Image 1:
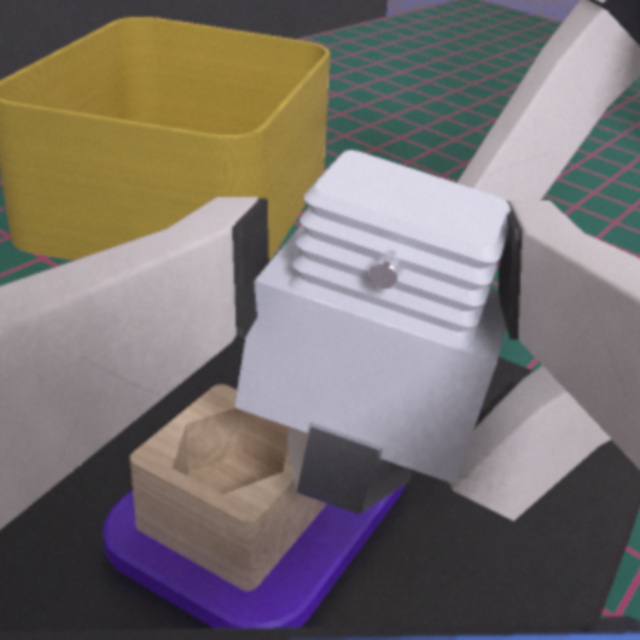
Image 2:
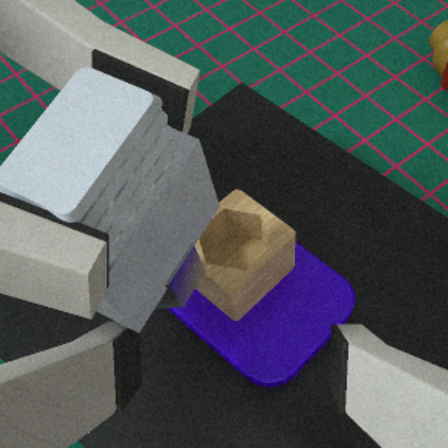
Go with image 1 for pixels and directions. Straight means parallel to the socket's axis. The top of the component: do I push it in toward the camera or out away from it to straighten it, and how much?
Out away from the camera, 1.8 degrees
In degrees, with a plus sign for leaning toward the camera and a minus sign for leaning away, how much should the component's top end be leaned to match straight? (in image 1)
-1.8°
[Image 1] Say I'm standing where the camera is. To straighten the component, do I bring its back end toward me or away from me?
Away
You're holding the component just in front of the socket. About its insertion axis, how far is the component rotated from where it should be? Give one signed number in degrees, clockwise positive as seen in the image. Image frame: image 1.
-14.2°
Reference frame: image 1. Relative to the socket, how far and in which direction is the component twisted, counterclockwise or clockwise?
It's twisted 14.2° counterclockwise.
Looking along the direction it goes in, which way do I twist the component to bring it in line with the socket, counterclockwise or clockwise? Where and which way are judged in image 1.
Twist it 14.2° clockwise.
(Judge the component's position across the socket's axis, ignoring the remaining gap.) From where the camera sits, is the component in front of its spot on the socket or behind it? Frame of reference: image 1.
in front
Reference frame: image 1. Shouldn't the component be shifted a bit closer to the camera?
No
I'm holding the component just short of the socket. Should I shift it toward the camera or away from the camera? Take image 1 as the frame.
I should shift it away from the camera.
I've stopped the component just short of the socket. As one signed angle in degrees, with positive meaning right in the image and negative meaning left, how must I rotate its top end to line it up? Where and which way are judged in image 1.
-7.0°
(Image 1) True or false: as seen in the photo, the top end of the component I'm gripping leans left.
False
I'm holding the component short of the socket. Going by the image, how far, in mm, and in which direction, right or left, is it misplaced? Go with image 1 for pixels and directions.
25.3 mm, right
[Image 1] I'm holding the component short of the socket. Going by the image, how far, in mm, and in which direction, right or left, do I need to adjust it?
25.3 mm, left
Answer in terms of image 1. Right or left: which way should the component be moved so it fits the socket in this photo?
left
